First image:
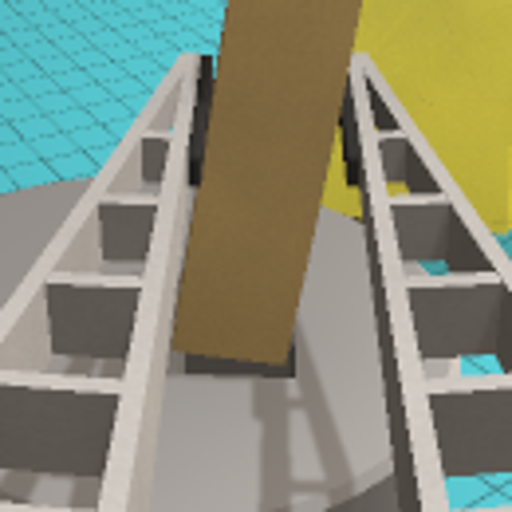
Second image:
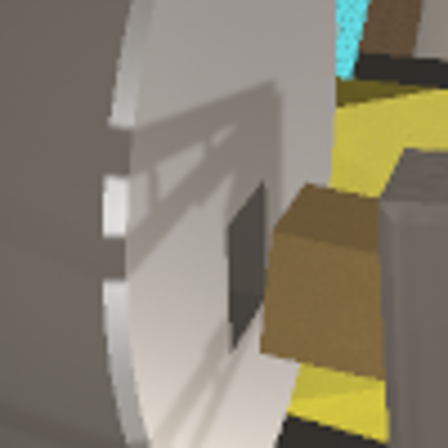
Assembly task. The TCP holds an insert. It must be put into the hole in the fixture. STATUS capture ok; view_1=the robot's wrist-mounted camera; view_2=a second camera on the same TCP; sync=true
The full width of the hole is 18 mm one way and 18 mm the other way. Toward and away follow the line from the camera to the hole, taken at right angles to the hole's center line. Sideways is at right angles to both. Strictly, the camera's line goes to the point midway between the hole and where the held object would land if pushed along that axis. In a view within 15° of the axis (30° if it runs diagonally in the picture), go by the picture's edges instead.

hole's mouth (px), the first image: x=237, y=341
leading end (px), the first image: x=229, y=325
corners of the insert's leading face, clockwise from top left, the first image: x=179, y=287, x=284, y=301, x=284, y=365, x=170, y=350
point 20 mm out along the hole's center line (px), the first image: x=241, y=246
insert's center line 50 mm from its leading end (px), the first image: x=280, y=56
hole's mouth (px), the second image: x=248, y=264
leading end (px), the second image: x=282, y=265
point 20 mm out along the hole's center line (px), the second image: x=400, y=282
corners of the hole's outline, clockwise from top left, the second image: x=265, y=177, x=267, y=296, x=230, y=355, x=226, y=226
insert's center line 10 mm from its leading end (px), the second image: x=358, y=282
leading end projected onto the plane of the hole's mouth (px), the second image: x=243, y=260
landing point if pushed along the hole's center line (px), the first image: x=229, y=348
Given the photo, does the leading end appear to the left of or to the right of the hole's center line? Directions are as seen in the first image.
left
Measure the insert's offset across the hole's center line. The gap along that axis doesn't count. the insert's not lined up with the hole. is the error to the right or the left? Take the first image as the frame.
to the left
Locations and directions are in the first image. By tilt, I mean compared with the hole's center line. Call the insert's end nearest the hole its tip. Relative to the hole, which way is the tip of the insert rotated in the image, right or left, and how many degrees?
Left, 7 degrees
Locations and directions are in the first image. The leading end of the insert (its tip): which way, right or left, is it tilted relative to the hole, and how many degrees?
Left, 7°
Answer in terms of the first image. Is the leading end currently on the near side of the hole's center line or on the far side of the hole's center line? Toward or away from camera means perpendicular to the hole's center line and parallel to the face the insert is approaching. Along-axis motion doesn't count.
near side
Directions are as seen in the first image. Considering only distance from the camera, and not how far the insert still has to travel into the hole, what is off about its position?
It is too close to the camera
